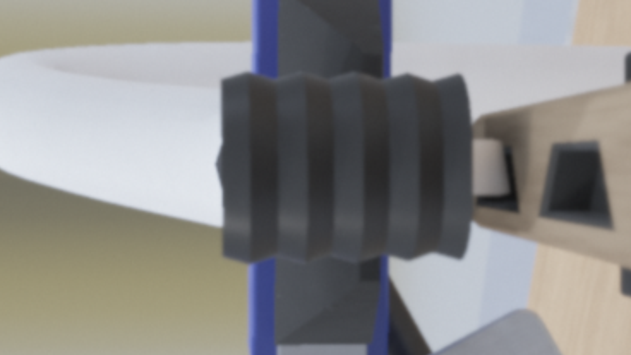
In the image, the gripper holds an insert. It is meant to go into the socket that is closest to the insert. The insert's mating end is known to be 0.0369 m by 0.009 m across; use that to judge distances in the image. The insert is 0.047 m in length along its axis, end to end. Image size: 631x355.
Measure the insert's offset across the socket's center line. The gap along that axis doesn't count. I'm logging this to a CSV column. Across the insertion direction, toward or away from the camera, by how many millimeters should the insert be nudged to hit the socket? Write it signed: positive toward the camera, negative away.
-3.1

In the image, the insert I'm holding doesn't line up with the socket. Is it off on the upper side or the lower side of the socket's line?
upper
